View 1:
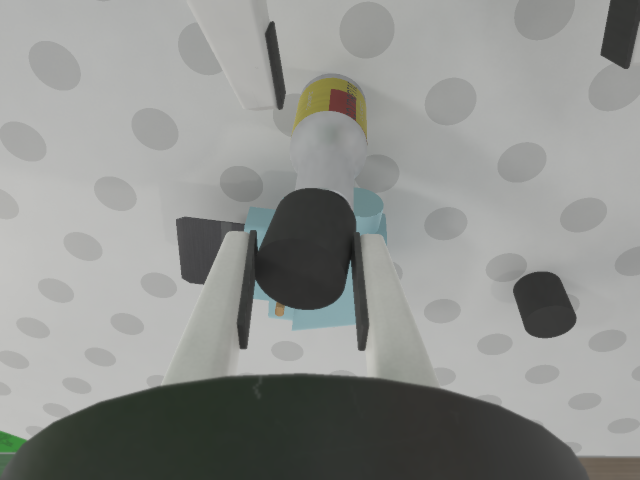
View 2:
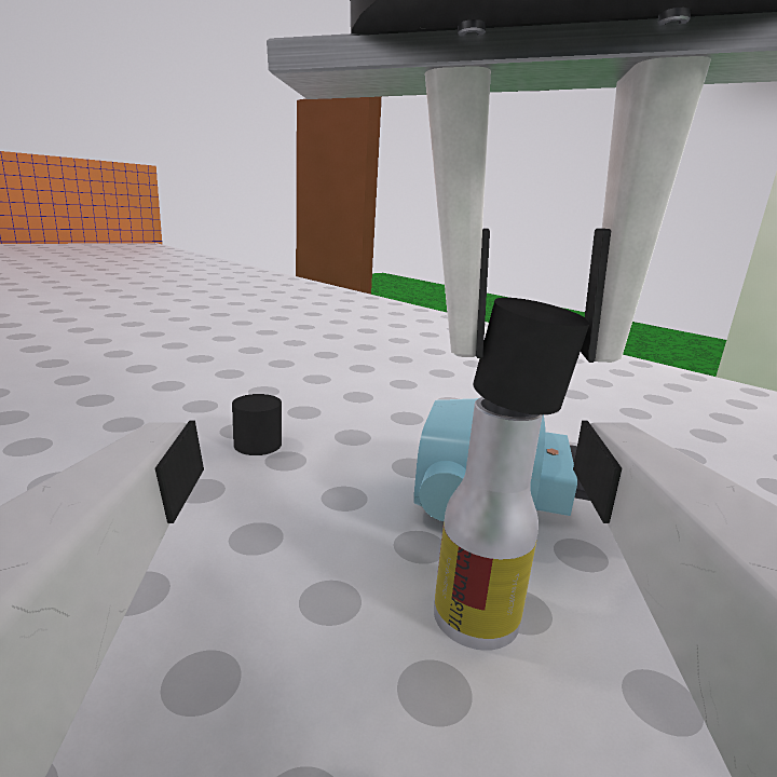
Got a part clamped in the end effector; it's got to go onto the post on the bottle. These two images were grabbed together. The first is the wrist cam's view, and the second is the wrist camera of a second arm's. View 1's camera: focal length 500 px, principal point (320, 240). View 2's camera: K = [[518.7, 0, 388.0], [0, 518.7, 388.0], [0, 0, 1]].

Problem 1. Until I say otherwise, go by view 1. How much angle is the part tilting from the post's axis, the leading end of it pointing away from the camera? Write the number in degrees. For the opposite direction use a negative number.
+2
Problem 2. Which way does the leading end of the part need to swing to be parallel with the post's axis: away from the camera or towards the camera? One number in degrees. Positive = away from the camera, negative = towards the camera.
-2
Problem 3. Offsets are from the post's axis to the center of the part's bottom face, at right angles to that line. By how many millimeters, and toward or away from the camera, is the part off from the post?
1 mm away from the camera.
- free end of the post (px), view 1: (322, 214)
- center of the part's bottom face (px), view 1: (315, 222)
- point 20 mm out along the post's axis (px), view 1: (317, 265)
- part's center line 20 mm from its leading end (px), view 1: (300, 272)
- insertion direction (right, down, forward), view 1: [0.06, -0.65, 0.76]
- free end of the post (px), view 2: (508, 406)
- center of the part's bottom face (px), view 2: (516, 395)
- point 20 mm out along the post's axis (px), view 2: (520, 326)
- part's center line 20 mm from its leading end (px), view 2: (539, 316)
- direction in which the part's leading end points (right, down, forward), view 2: [-0.17, 0.91, 0.39]
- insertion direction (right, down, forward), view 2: [-0.07, 0.94, 0.34]
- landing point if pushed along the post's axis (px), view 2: (514, 405)
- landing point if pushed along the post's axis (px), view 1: (316, 216)
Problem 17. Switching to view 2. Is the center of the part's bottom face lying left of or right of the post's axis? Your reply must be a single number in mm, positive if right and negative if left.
+1
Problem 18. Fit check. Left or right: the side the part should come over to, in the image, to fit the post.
Left
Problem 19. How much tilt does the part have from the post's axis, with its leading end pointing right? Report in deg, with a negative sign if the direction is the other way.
-7
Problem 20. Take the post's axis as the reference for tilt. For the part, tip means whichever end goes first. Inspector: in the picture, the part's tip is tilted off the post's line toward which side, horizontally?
Left
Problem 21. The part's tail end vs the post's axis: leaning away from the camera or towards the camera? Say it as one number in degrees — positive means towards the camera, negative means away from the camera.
+1
